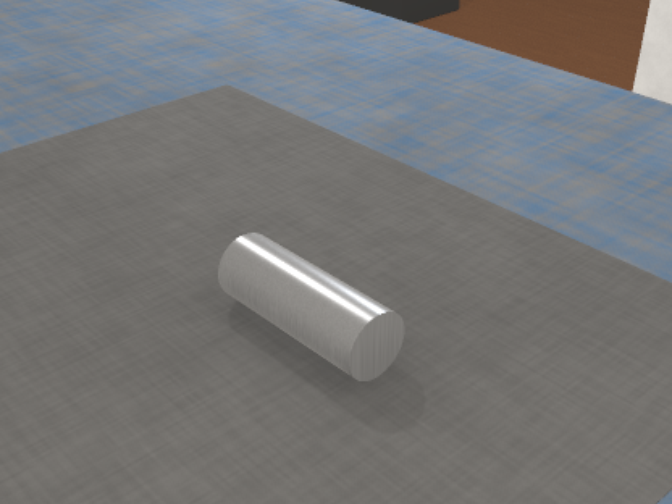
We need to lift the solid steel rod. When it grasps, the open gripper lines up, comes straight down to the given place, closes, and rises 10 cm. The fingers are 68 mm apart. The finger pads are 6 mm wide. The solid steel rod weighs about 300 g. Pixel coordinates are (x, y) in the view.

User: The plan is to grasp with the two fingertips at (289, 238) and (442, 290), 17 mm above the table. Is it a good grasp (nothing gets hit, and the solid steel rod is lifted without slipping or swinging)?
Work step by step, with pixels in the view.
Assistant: Way in: clear.
Between the pads: nothing. They close 6 mm to the side of it.
Answer: No.
